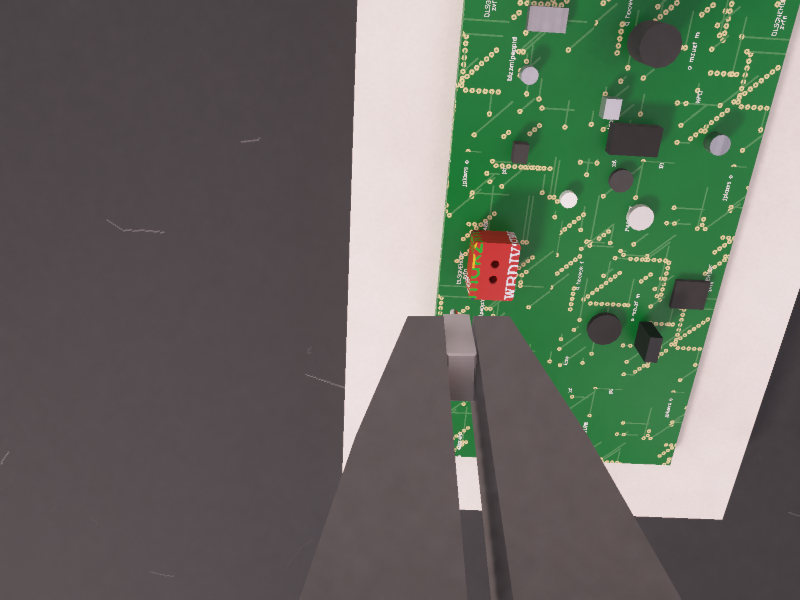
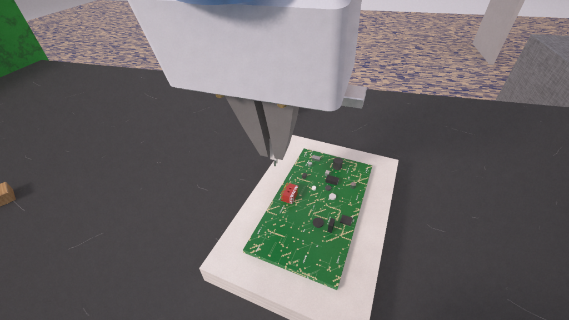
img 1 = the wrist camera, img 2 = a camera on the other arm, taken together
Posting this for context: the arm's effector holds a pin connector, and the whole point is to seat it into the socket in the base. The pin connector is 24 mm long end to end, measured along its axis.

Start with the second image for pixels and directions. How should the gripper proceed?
Tilt the pin connector's tail end 6° to the near side, pivoting on its tip. Roll it 4° clockwise, as seen from its tail end. Move the pin connector 9.7 mm right and 3.9 mm to the near side. Then slide it straight in.
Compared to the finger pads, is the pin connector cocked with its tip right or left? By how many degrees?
Unclear from this view: somewhere between 30° left and 6° right. I'd look again from closer, or from another side.
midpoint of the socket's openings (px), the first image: (494, 272)
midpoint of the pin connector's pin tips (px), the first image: (453, 321)
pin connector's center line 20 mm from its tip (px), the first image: (459, 368)
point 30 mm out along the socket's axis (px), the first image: (517, 341)
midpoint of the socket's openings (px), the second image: (289, 189)
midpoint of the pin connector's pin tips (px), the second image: (275, 164)
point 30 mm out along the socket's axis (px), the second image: (289, 159)
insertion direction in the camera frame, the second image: [0.02, 0.76, 0.65]
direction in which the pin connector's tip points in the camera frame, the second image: [0.01, 0.82, 0.57]
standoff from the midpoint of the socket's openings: 22.7 mm
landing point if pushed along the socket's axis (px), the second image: (276, 186)
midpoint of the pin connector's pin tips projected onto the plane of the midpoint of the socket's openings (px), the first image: (444, 271)
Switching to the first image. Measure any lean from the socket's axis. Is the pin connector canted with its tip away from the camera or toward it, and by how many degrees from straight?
Tip away from the camera, 6°
